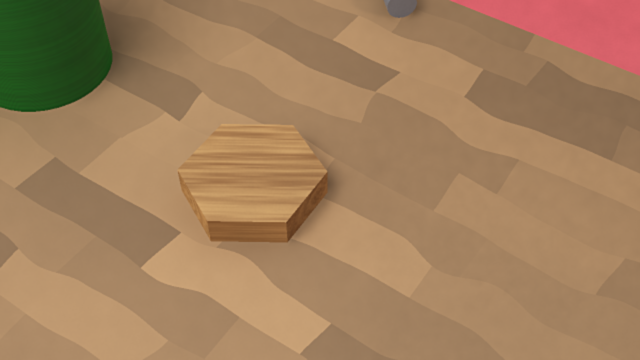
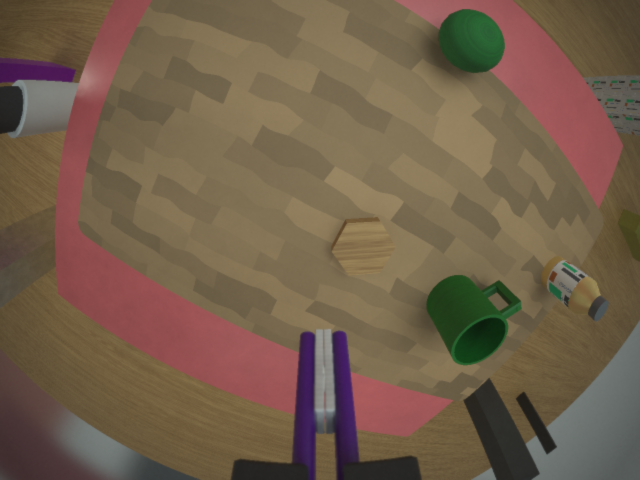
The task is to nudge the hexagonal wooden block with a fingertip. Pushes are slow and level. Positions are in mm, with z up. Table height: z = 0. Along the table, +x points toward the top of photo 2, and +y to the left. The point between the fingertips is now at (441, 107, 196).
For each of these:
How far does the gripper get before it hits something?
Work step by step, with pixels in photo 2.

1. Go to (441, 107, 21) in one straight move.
Path of the gripper's tip: (323, 344) to (320, 206)
Height above the table: 196 mm to 21 mm
Nothing is in the way.
Answer: All the way
